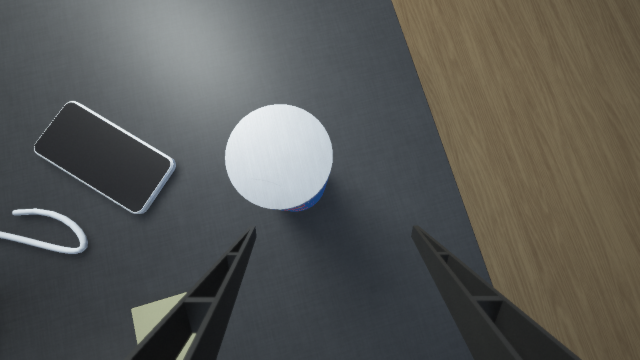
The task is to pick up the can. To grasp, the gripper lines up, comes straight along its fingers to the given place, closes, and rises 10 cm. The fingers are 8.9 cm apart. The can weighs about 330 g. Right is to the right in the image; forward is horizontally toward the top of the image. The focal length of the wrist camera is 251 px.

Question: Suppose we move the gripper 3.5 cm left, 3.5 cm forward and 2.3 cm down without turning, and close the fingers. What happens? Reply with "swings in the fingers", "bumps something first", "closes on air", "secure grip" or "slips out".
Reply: secure grip
